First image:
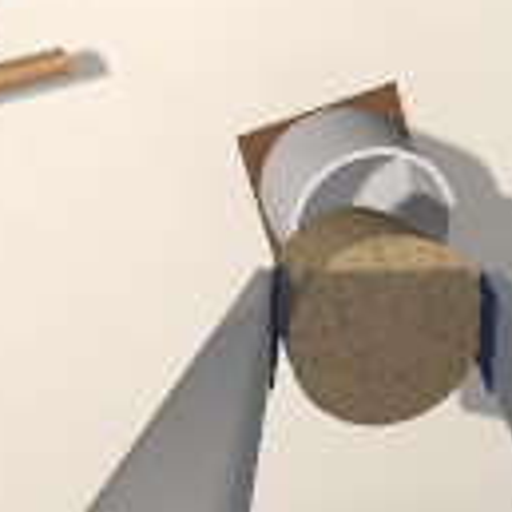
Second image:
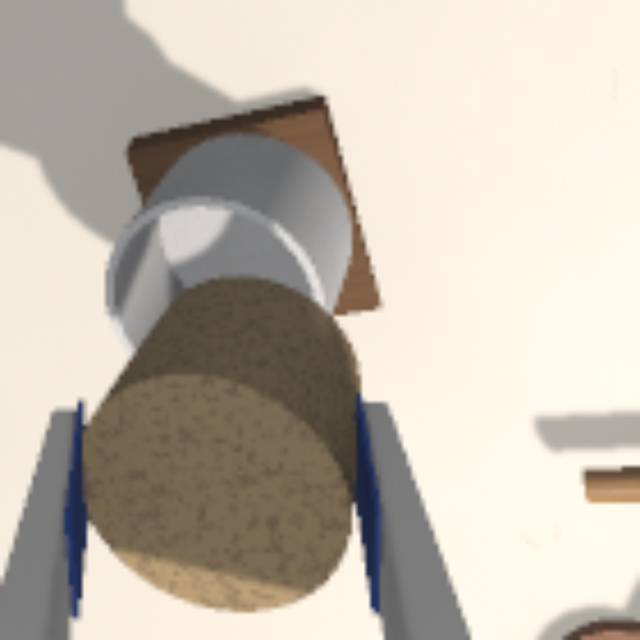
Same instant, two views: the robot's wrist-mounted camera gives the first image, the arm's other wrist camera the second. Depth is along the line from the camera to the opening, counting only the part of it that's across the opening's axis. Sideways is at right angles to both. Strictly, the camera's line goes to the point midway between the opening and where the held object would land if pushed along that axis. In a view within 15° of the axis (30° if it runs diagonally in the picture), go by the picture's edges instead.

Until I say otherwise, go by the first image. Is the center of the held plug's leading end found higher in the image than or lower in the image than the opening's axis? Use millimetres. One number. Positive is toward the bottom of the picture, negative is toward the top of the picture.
1.0
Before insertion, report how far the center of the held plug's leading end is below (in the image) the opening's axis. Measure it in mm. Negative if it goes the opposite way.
1.0
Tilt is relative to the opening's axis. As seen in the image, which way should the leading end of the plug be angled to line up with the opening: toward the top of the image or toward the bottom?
top
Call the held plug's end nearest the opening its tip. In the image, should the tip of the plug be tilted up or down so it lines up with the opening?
up
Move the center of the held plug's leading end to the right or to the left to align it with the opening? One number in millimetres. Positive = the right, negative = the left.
10.7
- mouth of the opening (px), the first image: [374, 231]
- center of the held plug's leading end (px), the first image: [347, 281]
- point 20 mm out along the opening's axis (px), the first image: [406, 272]
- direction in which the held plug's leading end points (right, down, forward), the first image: [-0.27, -0.35, 0.90]
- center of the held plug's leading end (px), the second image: [254, 369]
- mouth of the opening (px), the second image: [212, 304]
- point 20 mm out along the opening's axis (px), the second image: [176, 374]
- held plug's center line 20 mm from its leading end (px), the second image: [219, 469]
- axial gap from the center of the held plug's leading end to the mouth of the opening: 18.6 mm
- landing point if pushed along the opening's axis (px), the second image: [281, 303]
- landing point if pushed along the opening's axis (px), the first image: [321, 242]
